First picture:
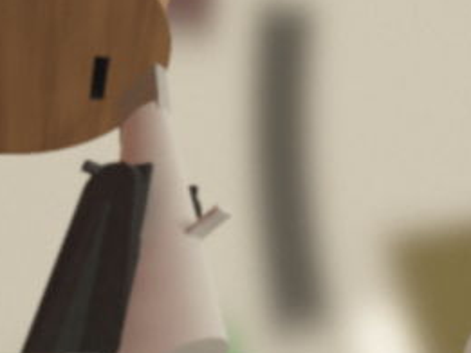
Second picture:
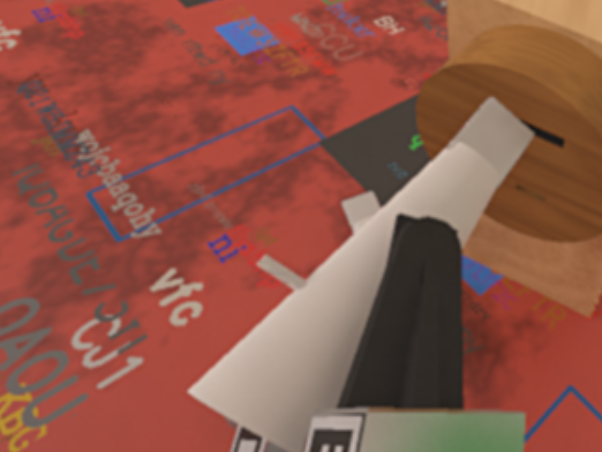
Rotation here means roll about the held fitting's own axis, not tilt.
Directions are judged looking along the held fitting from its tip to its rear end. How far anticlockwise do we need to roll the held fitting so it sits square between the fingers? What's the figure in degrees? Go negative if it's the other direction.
+10.3
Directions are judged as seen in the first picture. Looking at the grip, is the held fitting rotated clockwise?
No
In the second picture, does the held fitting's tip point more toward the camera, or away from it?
Away
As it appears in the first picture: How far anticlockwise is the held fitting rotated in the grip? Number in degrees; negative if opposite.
+10.3
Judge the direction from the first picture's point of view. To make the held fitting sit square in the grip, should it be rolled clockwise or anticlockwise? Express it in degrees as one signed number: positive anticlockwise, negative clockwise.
-10.3
